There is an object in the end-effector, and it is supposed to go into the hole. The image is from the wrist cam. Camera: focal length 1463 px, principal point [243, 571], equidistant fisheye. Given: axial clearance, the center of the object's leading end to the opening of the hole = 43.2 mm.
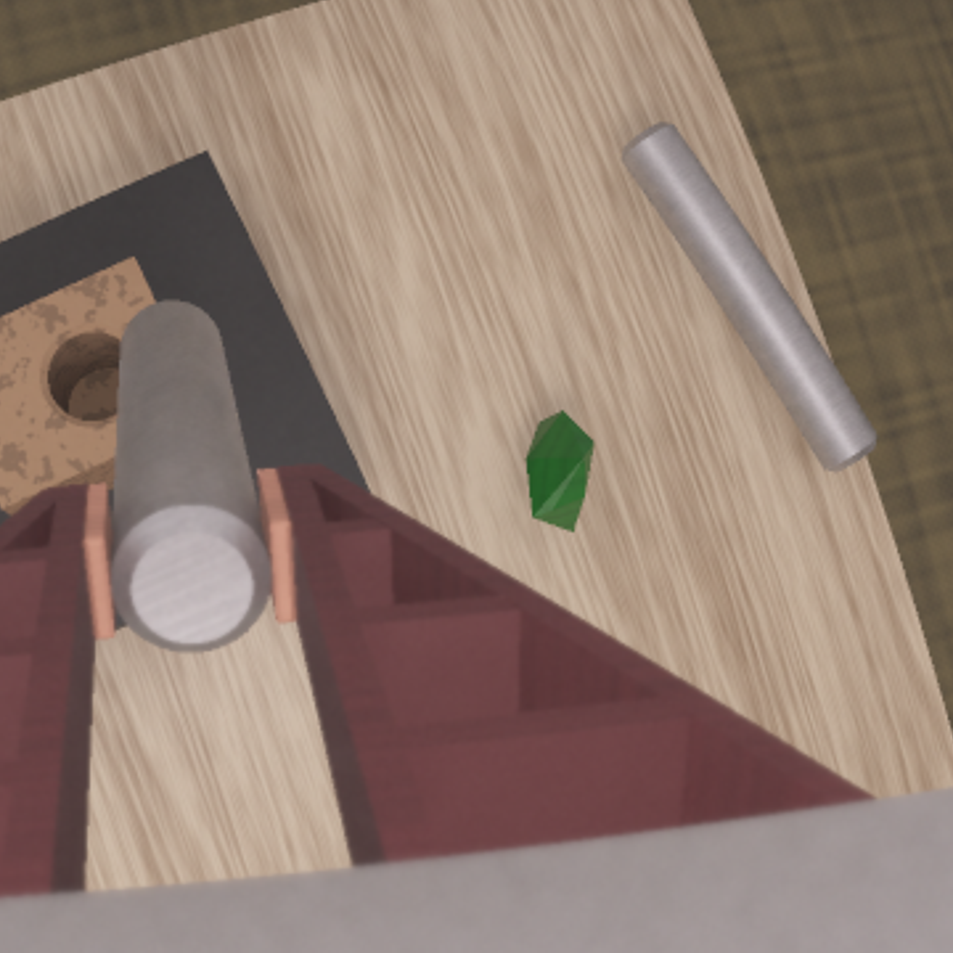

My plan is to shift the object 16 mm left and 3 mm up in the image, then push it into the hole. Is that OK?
No. Tilt the object's tail end 3° left and 26° up in the image, pivoting on its tip. Then make that move, and slide it straight in.
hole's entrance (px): [92, 375]
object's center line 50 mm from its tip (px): [179, 449]
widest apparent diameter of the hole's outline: 92 px
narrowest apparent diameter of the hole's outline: 89 px
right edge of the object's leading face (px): [208, 346]
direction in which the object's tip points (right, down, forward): [-0.07, -0.39, 0.92]
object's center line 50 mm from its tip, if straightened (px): [156, 265]
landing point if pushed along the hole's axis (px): [179, 393]
